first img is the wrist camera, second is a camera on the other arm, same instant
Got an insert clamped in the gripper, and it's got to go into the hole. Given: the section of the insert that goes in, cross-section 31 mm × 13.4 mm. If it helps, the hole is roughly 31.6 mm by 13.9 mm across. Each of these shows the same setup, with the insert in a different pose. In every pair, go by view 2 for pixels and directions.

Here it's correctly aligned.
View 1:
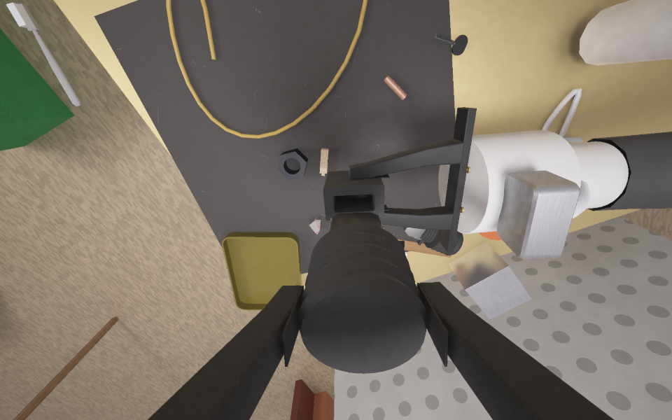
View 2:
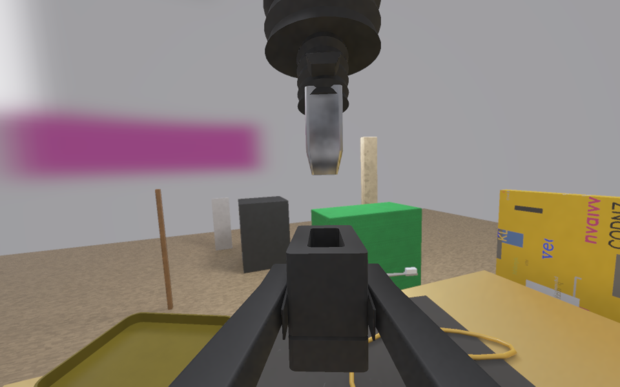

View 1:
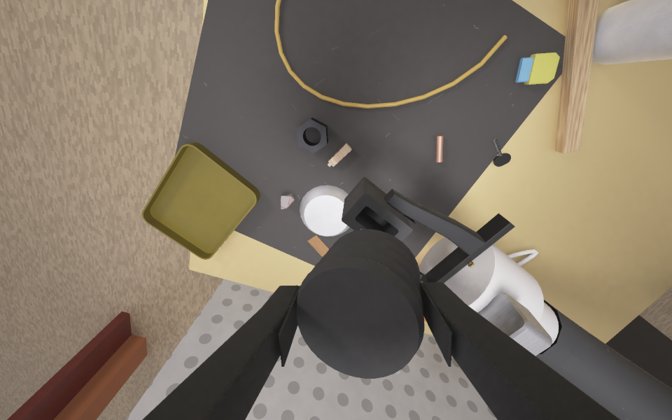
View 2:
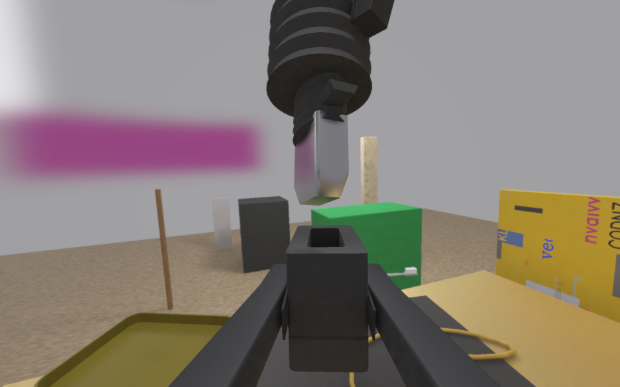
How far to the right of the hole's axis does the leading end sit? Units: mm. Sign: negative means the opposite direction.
-2.8
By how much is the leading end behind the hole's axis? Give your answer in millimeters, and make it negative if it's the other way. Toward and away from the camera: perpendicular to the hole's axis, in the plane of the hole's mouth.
-4.7
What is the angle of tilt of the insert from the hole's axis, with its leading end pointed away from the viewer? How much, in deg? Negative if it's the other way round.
-15.3
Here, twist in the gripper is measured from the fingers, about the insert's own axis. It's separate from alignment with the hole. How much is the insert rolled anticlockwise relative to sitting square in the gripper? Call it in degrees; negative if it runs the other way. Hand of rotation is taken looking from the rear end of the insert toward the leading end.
-21.7
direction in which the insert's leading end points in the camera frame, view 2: [-0.01, 0.98, -0.20]
